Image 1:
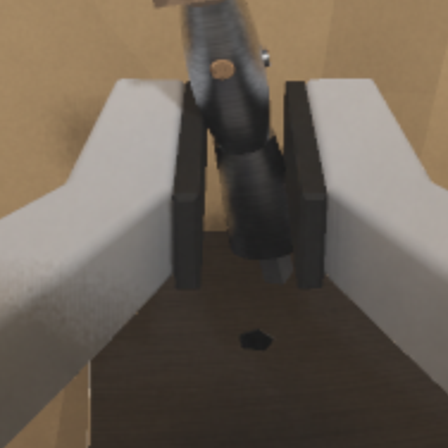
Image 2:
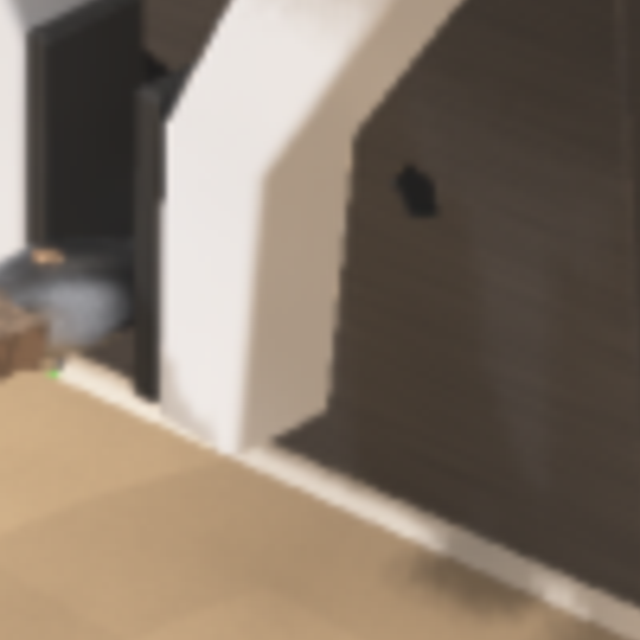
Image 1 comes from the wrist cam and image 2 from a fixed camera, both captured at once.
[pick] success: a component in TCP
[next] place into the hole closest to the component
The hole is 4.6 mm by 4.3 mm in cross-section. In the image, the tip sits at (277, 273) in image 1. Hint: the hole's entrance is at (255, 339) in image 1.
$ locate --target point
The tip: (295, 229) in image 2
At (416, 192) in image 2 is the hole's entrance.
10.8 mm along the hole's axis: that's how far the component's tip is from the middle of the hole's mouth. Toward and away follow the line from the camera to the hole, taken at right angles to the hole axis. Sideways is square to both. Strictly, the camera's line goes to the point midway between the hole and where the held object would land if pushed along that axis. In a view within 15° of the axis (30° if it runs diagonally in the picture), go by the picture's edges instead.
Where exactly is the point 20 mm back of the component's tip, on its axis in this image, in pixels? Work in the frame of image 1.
(251, 167)
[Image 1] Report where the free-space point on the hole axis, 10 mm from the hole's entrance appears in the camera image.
(257, 278)
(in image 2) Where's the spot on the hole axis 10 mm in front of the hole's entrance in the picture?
(327, 239)
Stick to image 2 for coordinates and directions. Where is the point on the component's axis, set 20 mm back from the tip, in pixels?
(161, 268)
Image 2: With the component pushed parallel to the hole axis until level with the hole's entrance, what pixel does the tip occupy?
(390, 179)
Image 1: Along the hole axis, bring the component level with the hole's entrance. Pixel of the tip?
(275, 339)
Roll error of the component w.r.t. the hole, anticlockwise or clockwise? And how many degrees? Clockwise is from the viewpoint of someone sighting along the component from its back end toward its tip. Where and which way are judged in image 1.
Unclear from this view: somewhere between 29.0° clockwise and 3.0° anticlockwise. I'd look again from closer, or from another side.
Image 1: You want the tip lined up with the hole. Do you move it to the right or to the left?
left
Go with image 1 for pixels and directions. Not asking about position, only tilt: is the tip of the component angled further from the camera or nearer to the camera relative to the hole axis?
further
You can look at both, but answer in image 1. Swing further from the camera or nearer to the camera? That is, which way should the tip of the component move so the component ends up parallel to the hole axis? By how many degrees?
18.9° nearer
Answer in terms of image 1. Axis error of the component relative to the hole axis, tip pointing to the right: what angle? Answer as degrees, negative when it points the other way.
9.5
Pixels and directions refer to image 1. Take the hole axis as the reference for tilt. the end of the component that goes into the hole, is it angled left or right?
right
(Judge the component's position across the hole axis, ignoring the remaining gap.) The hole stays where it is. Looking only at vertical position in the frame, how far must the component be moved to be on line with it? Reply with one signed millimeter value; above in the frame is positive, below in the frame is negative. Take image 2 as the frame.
-2 mm
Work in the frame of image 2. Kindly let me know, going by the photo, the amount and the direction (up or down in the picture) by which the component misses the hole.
Up, 2 mm
